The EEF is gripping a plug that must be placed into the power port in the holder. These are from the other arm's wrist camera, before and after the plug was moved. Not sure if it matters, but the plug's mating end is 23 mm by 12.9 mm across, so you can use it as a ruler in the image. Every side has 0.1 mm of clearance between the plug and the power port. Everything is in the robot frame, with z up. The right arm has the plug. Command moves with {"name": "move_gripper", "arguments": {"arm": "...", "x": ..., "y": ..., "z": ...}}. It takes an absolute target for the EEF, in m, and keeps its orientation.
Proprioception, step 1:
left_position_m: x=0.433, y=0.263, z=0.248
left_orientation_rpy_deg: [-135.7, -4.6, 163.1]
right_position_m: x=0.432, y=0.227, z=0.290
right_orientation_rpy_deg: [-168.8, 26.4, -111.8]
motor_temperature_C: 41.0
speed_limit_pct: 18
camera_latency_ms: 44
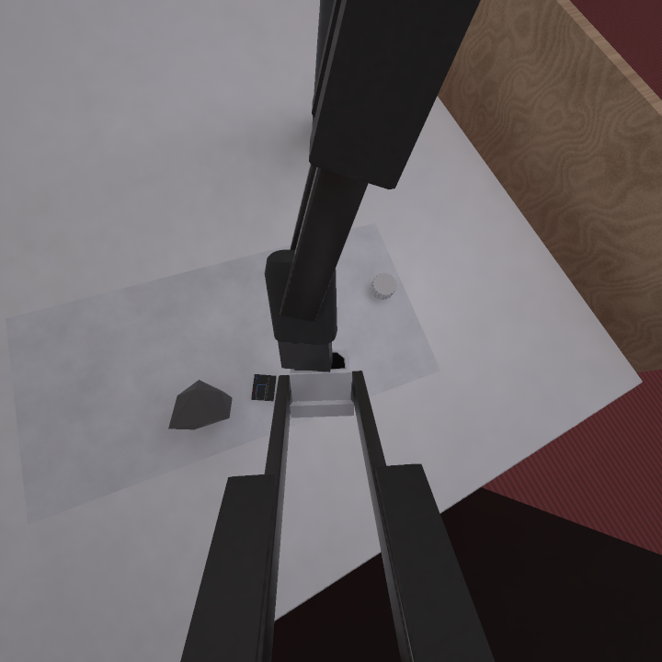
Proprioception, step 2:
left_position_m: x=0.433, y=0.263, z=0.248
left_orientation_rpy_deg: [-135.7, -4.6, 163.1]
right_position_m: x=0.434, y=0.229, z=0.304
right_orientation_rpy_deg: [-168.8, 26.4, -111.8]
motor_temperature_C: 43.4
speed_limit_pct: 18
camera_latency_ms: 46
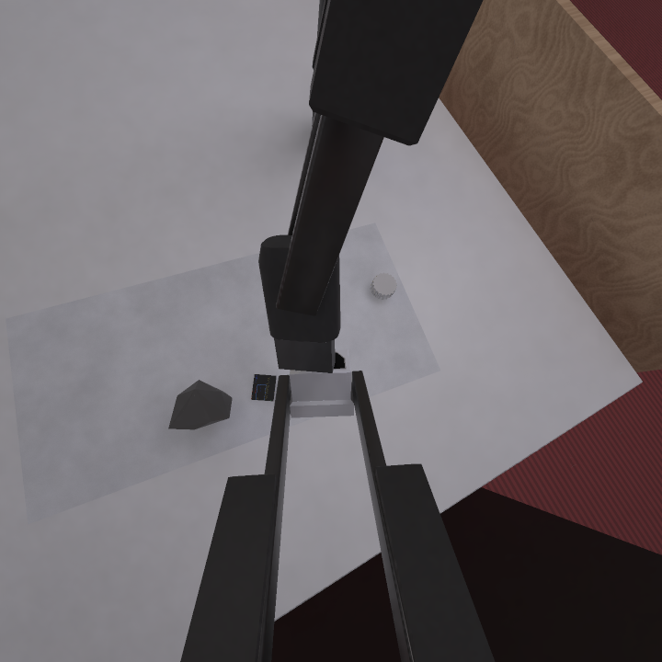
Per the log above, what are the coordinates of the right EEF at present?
x=0.434, y=0.229, z=0.304
